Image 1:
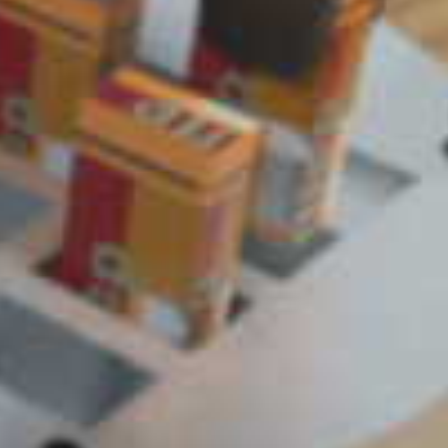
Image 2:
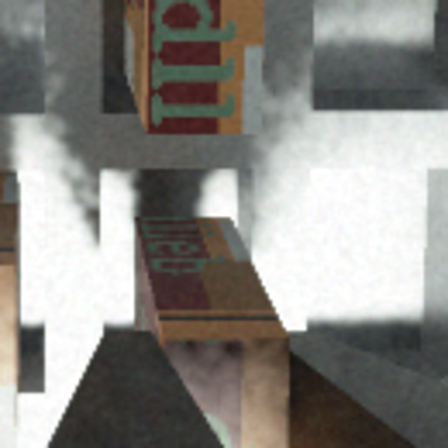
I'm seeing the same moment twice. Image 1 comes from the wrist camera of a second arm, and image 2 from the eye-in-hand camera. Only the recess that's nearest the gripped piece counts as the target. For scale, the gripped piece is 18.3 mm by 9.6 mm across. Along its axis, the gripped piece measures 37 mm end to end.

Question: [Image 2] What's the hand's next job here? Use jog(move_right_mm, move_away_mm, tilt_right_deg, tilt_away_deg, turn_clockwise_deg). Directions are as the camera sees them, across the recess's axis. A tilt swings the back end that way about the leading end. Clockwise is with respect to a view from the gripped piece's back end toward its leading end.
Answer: jog(0.1, -1.4, 0, 0, 0)
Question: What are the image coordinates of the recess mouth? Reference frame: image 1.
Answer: [233, 221]
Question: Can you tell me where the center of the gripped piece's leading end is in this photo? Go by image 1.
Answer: [247, 204]
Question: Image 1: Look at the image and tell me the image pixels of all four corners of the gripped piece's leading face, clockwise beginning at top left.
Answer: [166, 190], [207, 164], [329, 219], [290, 248]
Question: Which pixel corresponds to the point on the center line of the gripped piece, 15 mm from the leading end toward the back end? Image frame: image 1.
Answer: [266, 101]
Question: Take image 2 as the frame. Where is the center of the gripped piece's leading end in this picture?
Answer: [181, 304]
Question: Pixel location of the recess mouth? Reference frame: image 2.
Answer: [176, 283]
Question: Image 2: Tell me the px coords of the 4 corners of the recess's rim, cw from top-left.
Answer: [102, 169], [252, 168], [248, 392], [102, 393]
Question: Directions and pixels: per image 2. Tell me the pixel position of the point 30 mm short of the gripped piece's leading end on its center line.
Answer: [214, 417]
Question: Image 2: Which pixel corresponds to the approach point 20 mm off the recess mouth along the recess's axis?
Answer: [195, 348]
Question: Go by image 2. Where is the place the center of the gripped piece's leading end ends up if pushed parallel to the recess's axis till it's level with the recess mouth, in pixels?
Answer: [178, 295]
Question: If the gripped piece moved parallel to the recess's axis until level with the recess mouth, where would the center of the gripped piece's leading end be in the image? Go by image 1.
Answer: [244, 224]
